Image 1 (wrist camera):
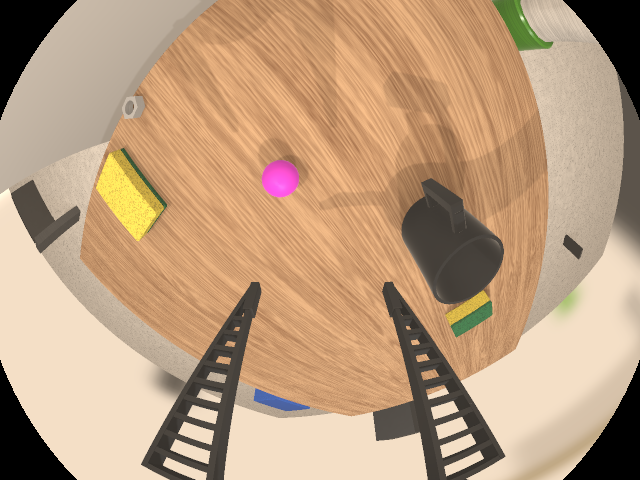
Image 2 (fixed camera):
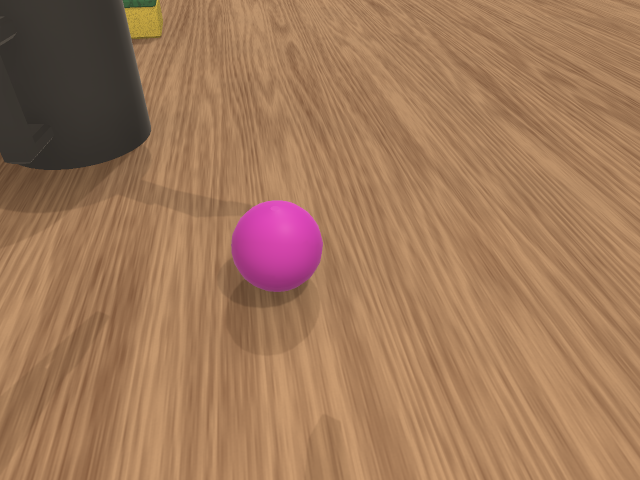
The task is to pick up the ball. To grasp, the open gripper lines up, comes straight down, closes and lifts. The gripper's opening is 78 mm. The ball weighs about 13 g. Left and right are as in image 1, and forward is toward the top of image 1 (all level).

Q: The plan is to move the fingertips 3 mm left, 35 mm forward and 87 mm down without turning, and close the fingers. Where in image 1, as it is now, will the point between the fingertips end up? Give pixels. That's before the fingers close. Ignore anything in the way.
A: (317, 187)

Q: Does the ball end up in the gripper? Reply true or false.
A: false
